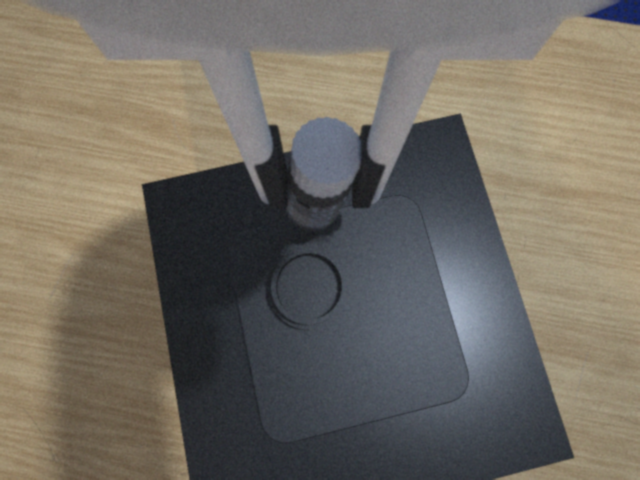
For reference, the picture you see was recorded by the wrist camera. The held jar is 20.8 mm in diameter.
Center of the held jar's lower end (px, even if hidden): (312, 206)
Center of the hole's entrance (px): (309, 285)
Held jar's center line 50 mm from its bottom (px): (326, 154)
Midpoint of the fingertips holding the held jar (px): (319, 190)
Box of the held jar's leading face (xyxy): [291, 186, 333, 227]
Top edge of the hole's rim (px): (309, 253)
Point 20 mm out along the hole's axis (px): (307, 280)
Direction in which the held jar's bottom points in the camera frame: [-0.09, 0.22, 0.97]
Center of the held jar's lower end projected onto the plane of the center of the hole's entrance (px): (312, 212)
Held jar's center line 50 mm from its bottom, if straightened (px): (309, 156)
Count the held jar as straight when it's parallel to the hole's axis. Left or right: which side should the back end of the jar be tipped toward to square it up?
Left
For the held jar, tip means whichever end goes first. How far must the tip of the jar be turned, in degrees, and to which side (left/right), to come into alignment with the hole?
5.4 degrees, right
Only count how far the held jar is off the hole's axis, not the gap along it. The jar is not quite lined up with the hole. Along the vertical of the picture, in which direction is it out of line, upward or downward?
Upward
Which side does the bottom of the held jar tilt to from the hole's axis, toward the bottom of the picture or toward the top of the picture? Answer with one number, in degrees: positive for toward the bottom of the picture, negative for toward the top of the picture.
0.9
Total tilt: 5.5°
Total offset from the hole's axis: 30.0 mm
